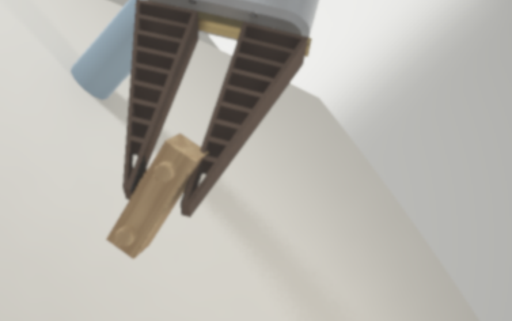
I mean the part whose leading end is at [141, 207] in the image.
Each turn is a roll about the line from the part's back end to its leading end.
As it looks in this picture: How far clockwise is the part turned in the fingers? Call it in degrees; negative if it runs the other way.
19
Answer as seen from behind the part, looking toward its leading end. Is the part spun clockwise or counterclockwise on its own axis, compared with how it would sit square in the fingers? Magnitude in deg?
Counterclockwise, 19 degrees
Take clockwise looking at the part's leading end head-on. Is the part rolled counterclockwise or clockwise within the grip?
Clockwise
